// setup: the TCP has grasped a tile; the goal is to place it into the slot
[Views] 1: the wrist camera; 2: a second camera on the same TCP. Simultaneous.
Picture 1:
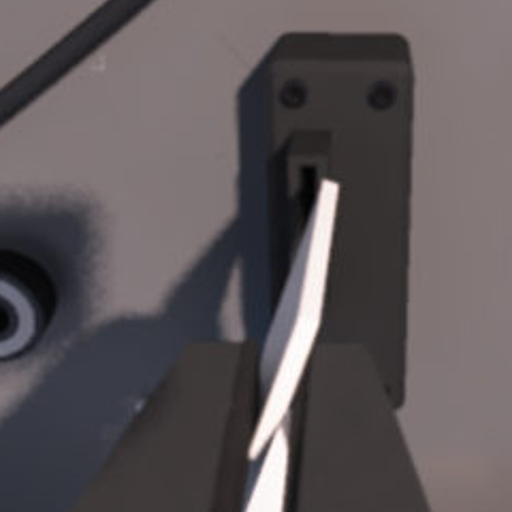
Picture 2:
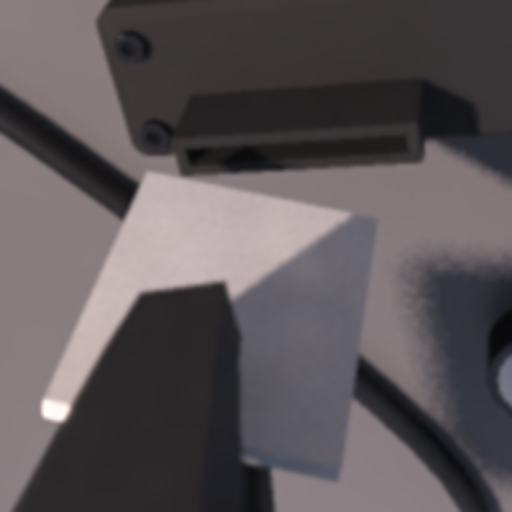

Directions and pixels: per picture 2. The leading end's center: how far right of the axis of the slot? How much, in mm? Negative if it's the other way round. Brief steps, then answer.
Leading end at [261, 200], slot at [294, 150]
Gap along the axis ≈ 10.4 mm
Pushed straight in, it lands at [275, 155]
Its miss has a component of 17.3 px left
Scale that way ≈ 7.19 px/mm
Offset = 17.3 / 7.19 = 2.4 mm
So: -2.4

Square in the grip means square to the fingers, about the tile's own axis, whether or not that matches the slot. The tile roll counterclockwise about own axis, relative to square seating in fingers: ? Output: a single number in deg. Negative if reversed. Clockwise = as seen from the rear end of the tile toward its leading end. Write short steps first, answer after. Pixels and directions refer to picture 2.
Across its leading end, its midline runs from [147, 177] to [376, 224]
Square in the fingers, that would run from [150, 206] to [377, 194]
So it's rolled about 18° clockwise
So: -18

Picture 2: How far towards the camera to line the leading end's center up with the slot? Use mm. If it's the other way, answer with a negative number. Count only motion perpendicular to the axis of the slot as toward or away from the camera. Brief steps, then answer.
Picture 2: leading end at [261, 200], slot at [294, 150]
Picture 1: leading end at [301, 264], slot at [308, 249]
Let g be the gap along the axis, d the offset away from picture 2's camera, and s the offset to the right in picture 2
s ≈ -2.4 mm
In picture 2 it looks 7.5 mm out along the axis: 0.59 g + 0.81 d + 0.01 s = 7.5
In picture 1 it looks -0.9 mm across the axis (right is positive): -0.95 d - 0.3 s = -0.9
Solving: g = 10.4 mm, d = 1.7 mm
So: +1.7

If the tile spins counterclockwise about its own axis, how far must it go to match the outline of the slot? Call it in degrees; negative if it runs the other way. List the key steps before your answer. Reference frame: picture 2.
Across its leading end, its midline runs from [147, 177] to [376, 224]
Matched to the slot, that would run from [150, 206] to [377, 194]
So it's rolled about 18° clockwise
So: +18
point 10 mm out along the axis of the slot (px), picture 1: [304, 279]
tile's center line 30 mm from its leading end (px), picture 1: [278, 381]
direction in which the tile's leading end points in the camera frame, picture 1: [0.05, -0.31, 0.95]
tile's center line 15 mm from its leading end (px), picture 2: [237, 280]
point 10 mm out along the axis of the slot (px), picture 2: [282, 194]
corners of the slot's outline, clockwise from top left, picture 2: [184, 148], [406, 134], [409, 153], [189, 166]
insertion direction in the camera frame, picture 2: [0.17, -0.47, 0.87]
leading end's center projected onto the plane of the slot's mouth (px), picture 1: [305, 234]
